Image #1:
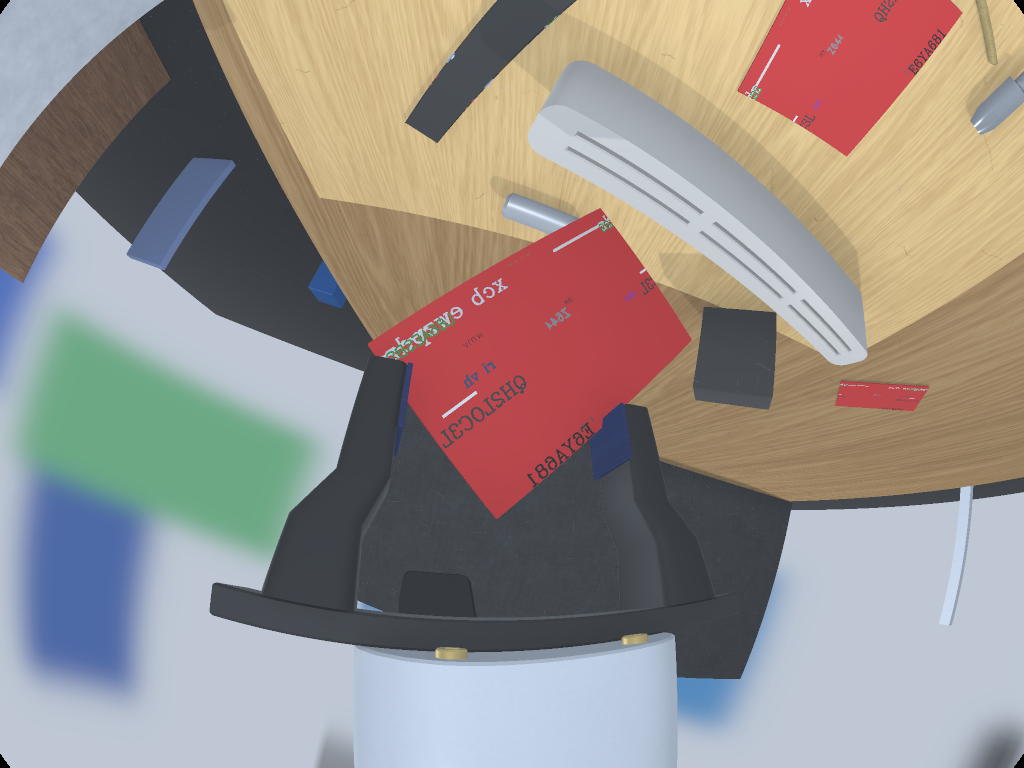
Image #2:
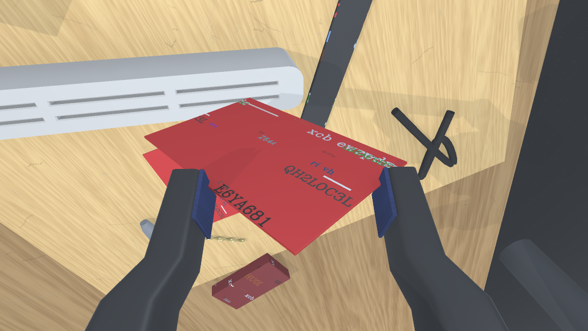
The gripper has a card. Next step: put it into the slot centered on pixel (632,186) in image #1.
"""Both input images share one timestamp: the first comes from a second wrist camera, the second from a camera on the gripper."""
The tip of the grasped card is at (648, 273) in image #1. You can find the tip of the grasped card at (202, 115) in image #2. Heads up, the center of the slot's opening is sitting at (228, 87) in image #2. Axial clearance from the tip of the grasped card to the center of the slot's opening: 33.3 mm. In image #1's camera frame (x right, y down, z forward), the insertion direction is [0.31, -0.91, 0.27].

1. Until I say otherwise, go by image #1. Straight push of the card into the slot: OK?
Not yet. Tilt the card's back end 29 degrees to the right and 15 degrees further from the camera, pivoting on its leading end. Move the card 11.2 mm to the left and 7.1 mm nearer to the camera. Then slide it straight in.
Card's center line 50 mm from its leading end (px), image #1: (539, 353)
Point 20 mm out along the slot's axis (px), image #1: (624, 223)
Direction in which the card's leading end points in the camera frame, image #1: [0.75, -0.57, 0.33]
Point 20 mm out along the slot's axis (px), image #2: (230, 102)
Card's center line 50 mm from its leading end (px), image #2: (276, 155)
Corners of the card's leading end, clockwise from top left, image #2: (147, 134), (247, 98), (247, 99), (147, 136)
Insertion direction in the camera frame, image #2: [-0.21, -0.58, 0.79]
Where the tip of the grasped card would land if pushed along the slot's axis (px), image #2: (203, 88)
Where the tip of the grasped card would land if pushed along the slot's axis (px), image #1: (659, 206)

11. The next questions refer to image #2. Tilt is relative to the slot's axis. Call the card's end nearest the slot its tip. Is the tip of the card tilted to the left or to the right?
The tip is tilted to the left.

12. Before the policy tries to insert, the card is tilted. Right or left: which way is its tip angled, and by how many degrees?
Left, 32 degrees
